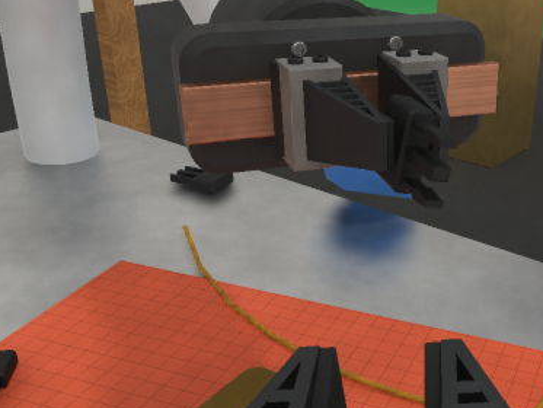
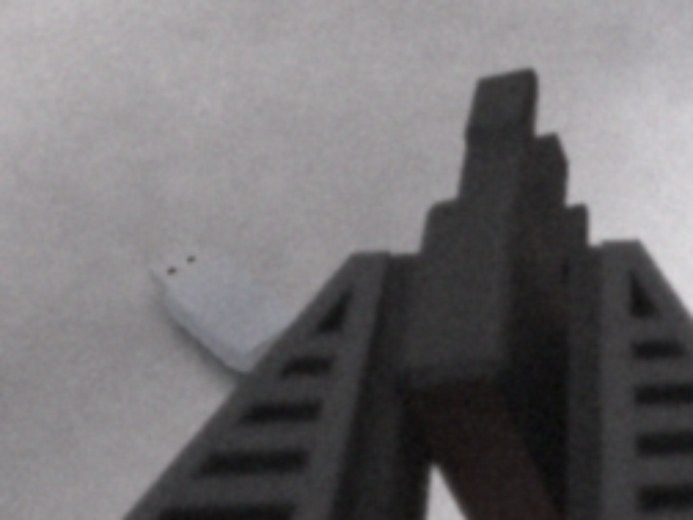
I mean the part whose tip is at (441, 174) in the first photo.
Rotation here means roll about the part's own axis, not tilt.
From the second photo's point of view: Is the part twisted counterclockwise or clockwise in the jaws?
counterclockwise

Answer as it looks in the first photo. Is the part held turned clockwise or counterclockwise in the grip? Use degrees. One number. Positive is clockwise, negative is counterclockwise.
13

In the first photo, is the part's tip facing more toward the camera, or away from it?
toward
